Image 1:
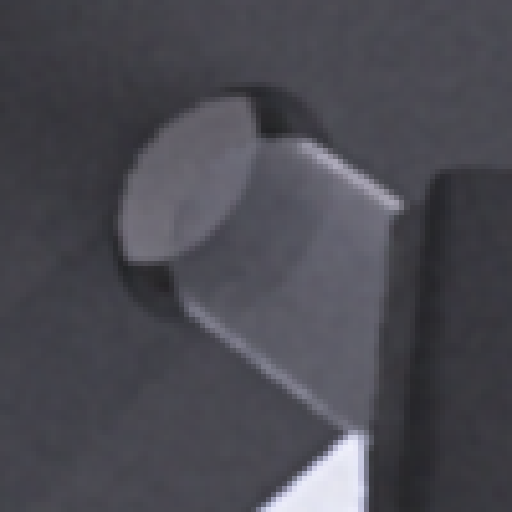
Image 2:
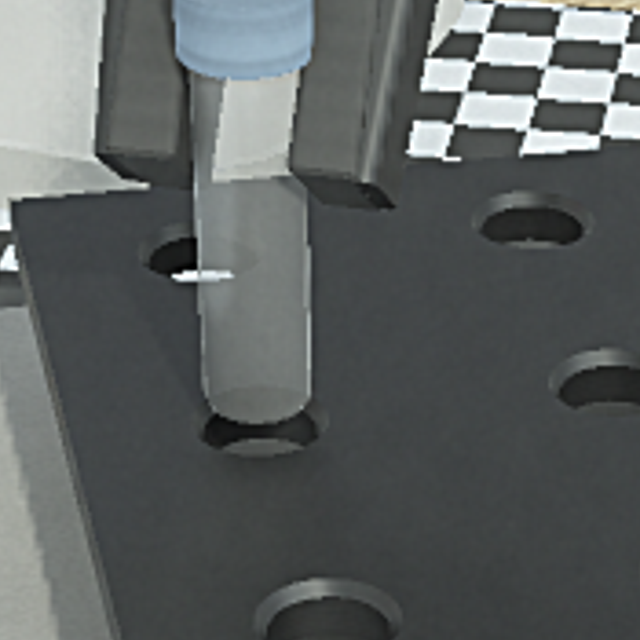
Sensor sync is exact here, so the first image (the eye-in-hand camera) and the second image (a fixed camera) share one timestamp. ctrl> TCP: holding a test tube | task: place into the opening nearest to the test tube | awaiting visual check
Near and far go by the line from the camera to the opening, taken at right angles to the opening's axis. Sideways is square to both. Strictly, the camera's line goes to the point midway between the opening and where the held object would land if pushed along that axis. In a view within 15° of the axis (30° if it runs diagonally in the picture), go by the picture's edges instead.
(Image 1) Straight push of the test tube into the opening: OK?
Yes. It's lined up and straight, so guide it straight in.
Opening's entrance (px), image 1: (225, 205)
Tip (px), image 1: (248, 226)
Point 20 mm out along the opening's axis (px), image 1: (469, 379)
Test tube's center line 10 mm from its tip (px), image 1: (367, 311)
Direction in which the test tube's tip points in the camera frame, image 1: [-0.62, -0.31, 0.72]
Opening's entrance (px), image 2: (260, 420)
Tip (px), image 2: (258, 398)
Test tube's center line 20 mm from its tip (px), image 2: (251, 206)
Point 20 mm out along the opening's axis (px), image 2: (252, 229)
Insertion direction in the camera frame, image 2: [-0.05, 0.83, 0.56]
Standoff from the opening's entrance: 2 mm
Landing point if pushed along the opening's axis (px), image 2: (259, 419)
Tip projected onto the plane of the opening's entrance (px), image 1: (223, 208)
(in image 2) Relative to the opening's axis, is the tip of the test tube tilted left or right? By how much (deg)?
0 degrees
